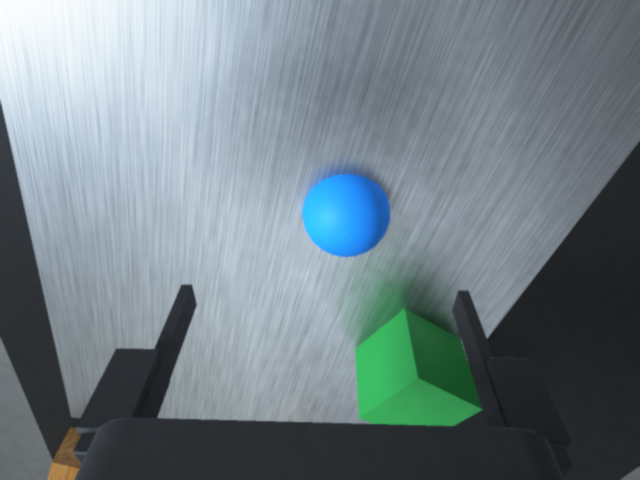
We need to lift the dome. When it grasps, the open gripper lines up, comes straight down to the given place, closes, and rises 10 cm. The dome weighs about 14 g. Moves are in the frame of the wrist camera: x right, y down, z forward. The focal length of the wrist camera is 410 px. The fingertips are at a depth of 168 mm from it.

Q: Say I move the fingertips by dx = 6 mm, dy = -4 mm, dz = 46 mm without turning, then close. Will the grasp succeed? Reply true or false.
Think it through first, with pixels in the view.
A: Open fingertips: [234, 273] and [437, 277]
Their height above the table: 15 mm
Way in: clear.
Between the pads: nothing. They close 7 mm to the side of it.
Answer: false

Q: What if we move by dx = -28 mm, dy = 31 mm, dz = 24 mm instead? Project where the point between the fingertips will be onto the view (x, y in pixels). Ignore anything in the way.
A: [263, 356]

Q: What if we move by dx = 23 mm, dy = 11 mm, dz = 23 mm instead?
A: [373, 313]

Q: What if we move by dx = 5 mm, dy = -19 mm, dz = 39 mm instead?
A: [332, 246]

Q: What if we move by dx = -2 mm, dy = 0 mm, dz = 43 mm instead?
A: [319, 284]

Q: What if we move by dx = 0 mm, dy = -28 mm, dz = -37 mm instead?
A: [325, 224]

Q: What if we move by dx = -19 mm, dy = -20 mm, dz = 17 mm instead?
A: [282, 246]

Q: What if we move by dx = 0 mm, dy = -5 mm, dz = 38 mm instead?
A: [323, 274]

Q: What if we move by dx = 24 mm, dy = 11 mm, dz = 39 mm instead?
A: [371, 307]
